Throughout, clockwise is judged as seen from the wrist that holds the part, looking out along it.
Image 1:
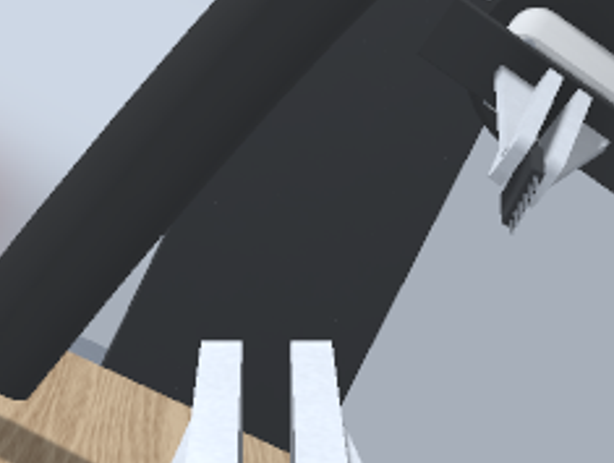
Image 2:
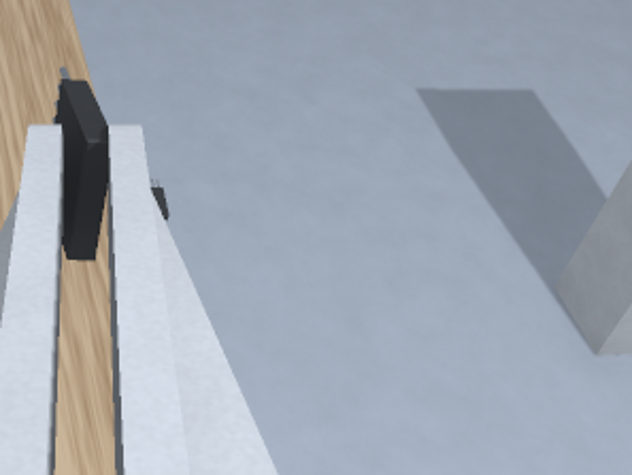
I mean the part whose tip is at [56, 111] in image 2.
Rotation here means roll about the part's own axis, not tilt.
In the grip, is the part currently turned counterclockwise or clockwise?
Clockwise

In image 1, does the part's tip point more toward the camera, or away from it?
Toward
